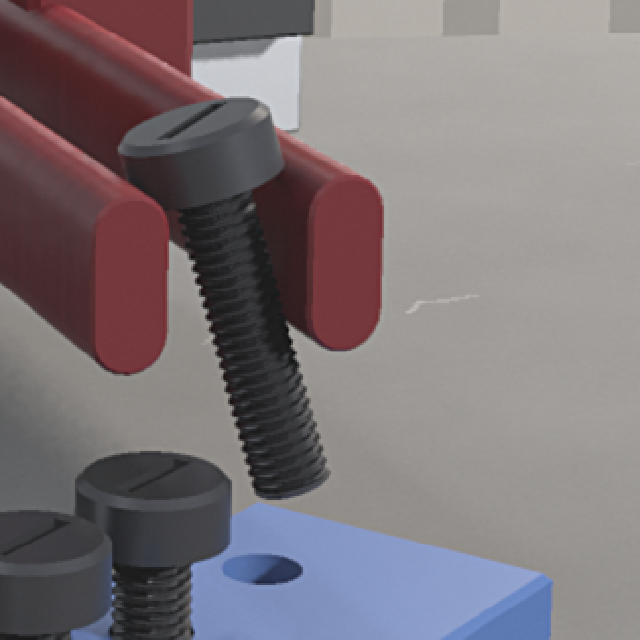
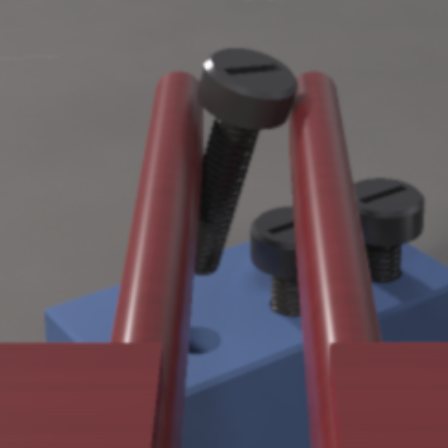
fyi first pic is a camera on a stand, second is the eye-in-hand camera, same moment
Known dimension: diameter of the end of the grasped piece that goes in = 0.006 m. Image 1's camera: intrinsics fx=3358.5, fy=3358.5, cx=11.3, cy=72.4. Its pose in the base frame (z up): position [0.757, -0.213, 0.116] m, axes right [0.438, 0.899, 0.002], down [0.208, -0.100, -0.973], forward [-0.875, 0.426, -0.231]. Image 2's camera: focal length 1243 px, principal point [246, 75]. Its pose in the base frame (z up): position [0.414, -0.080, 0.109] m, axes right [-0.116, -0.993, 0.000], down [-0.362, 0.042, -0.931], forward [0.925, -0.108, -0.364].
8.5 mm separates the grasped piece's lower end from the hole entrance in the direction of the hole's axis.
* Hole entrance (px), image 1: [262, 569]
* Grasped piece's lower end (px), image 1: [292, 484]
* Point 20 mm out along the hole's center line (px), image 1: [267, 319]
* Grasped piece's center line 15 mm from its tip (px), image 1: [240, 298]
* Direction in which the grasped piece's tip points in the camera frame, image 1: [0.27, 0.94, 0.20]
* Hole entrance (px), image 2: [196, 340]
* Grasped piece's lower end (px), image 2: [196, 262]
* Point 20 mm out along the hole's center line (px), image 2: [194, 199]
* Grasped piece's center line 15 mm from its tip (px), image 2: [224, 166]
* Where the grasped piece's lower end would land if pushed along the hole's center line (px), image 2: [197, 319]
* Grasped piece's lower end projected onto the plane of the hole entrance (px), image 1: [289, 592]
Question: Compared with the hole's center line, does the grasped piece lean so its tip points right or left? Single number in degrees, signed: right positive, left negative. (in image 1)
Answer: 16
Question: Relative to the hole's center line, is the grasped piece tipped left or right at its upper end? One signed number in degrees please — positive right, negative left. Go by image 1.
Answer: -16
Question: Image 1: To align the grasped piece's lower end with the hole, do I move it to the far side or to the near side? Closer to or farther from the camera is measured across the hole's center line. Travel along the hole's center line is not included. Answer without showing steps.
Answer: Far side
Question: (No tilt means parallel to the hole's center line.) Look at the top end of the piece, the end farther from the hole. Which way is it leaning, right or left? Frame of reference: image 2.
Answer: Right
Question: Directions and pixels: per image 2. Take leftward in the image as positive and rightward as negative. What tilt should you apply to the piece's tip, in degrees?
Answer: -14°
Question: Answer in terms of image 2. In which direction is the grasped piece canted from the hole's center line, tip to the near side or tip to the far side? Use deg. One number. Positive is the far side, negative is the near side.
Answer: 7
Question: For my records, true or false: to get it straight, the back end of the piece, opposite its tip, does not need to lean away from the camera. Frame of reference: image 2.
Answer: False
